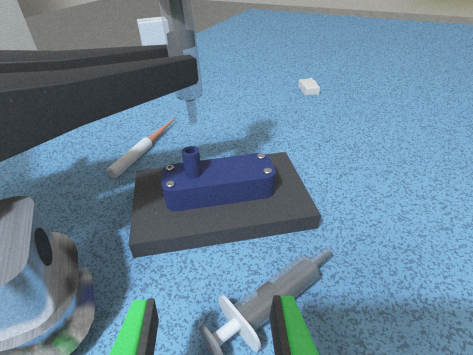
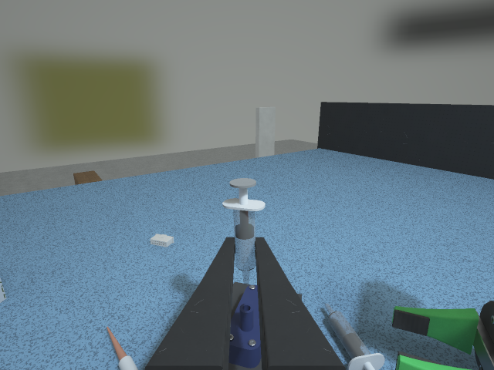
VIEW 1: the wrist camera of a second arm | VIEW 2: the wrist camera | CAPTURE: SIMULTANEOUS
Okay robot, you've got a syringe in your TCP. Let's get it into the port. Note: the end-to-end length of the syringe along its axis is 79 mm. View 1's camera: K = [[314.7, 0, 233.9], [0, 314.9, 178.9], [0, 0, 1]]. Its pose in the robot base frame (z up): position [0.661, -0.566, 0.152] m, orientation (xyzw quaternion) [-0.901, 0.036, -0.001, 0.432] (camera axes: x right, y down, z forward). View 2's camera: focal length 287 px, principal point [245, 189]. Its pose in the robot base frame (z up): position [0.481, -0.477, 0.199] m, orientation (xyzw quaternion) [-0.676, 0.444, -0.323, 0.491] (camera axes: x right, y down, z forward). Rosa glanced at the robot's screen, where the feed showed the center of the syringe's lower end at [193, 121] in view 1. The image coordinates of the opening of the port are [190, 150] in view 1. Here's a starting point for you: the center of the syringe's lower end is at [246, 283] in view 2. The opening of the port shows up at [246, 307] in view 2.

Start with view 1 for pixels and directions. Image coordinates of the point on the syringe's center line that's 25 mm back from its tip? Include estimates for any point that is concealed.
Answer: [187, 77]
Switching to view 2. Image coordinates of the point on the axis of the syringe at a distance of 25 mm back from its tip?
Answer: [245, 254]
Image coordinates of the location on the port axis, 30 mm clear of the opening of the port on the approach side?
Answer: [246, 273]
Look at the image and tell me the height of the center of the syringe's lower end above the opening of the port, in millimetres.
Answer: 17.8
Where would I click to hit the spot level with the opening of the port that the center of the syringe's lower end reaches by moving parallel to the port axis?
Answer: [246, 303]
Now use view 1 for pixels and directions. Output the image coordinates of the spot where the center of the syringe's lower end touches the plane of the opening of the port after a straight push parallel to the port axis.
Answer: [197, 148]
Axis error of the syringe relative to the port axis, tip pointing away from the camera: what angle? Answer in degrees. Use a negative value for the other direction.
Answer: -1
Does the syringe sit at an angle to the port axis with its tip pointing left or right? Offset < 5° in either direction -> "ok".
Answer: ok
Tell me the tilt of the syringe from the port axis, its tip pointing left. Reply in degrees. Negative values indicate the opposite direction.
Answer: -1
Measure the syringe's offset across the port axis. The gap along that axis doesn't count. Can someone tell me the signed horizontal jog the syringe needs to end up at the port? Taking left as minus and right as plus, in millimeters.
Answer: -4.1 mm
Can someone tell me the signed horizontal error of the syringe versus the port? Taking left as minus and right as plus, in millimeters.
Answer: +4.1 mm
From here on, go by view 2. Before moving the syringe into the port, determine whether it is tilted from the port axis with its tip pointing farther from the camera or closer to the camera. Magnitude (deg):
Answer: 1° farther
